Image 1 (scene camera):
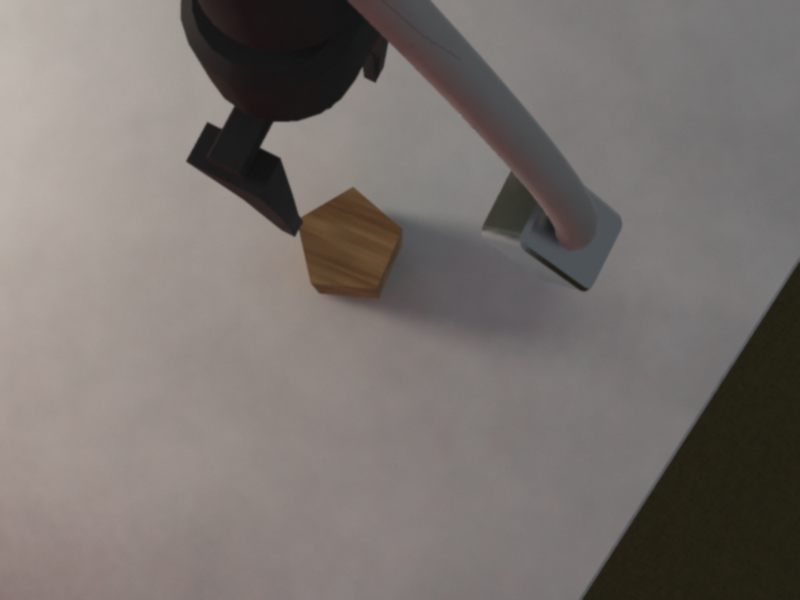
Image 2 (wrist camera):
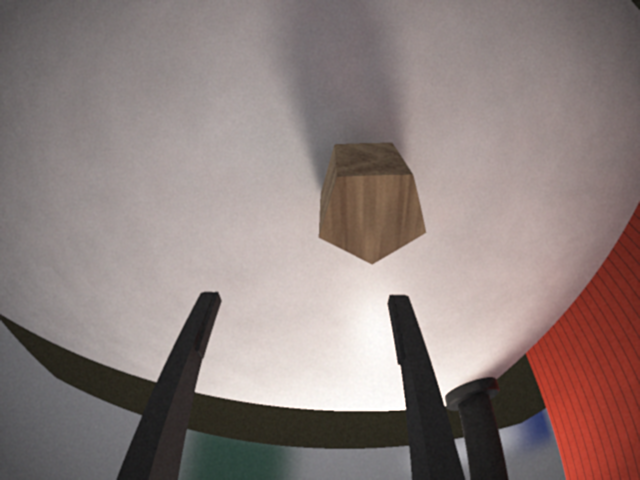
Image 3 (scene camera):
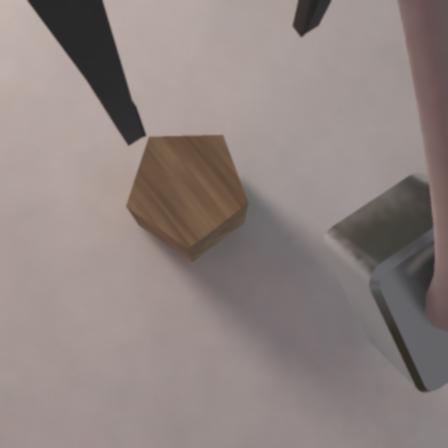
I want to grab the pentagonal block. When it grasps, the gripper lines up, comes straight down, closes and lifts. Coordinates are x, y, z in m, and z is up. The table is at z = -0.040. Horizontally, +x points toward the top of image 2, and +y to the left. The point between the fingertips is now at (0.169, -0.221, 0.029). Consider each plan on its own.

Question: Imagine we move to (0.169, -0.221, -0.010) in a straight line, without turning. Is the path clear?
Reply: No.

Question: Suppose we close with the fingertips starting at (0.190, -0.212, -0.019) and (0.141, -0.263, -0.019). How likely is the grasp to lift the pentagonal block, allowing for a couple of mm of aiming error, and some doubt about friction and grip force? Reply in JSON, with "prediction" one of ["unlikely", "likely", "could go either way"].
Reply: {"prediction": "unlikely"}

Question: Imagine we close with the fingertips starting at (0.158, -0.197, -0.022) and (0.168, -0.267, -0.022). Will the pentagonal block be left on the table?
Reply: Yes

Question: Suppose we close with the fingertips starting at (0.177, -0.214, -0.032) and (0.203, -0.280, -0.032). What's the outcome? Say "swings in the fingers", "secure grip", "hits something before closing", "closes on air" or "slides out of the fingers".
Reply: secure grip

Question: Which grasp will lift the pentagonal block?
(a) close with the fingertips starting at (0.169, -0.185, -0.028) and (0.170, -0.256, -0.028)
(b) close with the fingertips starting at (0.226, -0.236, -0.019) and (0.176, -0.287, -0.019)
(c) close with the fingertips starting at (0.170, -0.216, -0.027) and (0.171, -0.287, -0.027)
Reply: (b)

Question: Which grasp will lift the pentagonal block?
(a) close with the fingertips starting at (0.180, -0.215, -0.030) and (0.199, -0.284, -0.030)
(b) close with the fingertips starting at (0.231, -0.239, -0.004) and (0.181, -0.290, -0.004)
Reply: (a)

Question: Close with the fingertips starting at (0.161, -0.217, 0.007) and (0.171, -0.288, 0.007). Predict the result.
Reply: The fingers miss it, and close on air.

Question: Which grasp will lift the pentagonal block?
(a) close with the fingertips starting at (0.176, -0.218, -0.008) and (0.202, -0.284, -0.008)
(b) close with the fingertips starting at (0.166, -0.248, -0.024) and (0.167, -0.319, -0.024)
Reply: (a)

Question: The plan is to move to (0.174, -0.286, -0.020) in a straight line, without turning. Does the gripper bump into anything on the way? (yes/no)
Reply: yes
